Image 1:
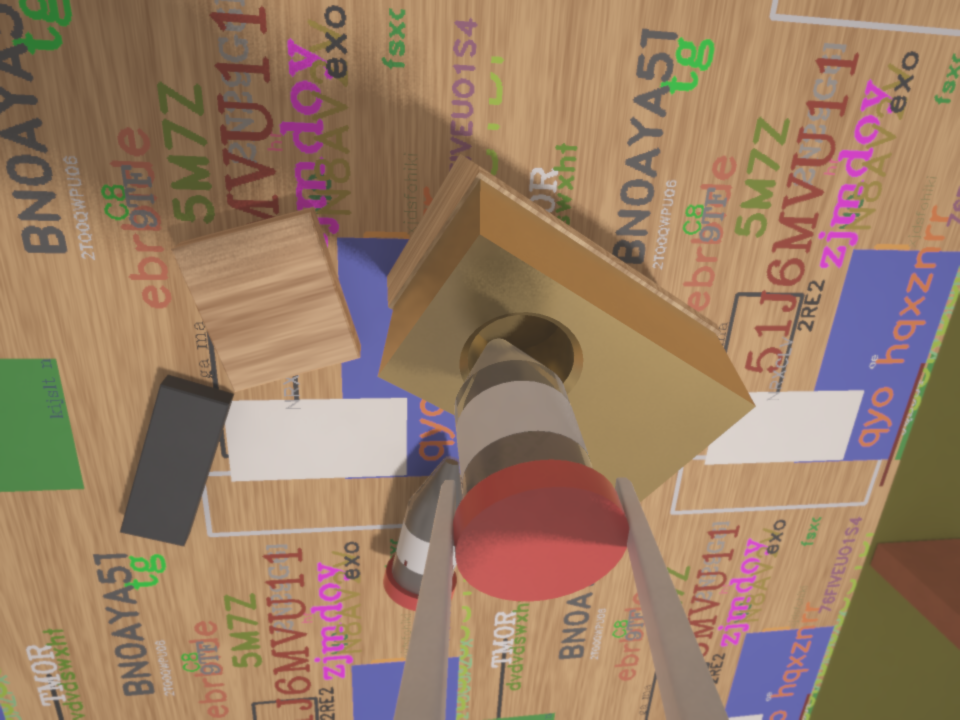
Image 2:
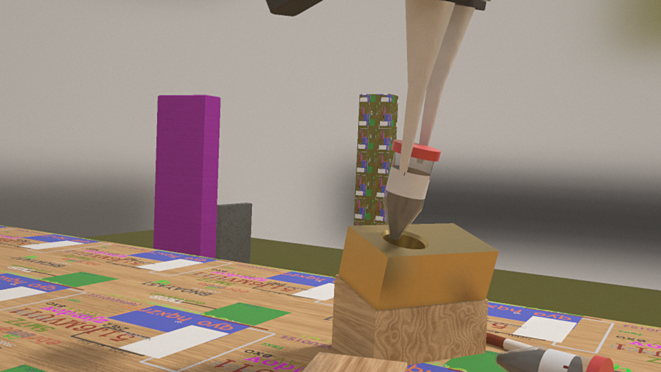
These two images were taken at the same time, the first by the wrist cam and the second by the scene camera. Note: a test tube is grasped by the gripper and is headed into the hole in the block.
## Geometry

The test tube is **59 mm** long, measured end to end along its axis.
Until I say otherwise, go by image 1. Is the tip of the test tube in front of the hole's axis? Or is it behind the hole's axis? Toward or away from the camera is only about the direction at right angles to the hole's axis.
In front

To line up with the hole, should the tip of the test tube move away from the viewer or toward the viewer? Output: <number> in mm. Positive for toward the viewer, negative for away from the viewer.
-5.6

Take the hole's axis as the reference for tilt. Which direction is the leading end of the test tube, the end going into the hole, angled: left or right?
left

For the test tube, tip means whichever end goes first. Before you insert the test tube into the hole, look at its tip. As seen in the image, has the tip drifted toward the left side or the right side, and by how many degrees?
The left side, 6 degrees

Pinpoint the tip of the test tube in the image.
(497,349)

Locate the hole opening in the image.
(521,365)

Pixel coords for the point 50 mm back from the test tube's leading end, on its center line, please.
(533,507)

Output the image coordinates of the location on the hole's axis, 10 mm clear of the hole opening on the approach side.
(523,390)

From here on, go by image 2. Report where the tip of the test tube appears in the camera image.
(393,238)

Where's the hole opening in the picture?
(404,239)

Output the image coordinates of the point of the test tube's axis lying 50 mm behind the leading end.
(413,159)

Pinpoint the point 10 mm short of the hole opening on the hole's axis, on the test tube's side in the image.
(408,224)

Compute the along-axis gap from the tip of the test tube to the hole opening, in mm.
0.5 mm

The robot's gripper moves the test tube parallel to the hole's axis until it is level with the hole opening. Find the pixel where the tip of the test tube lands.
(393,239)

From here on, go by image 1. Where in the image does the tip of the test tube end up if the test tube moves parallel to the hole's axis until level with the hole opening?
(497,347)
